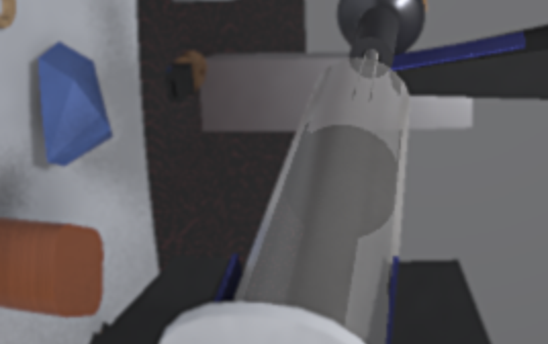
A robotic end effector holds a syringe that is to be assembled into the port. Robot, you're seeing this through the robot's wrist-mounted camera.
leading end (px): (371, 55)
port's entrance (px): (370, 58)
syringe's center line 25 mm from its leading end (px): (359, 107)
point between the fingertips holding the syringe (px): (319, 288)
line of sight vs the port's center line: 22 degrees
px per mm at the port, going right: 4.7
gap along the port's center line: 4 mm
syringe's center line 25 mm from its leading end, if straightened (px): (359, 107)
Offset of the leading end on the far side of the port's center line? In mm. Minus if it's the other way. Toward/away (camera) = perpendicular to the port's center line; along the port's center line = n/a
-2
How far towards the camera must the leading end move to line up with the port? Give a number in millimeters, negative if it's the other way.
-2
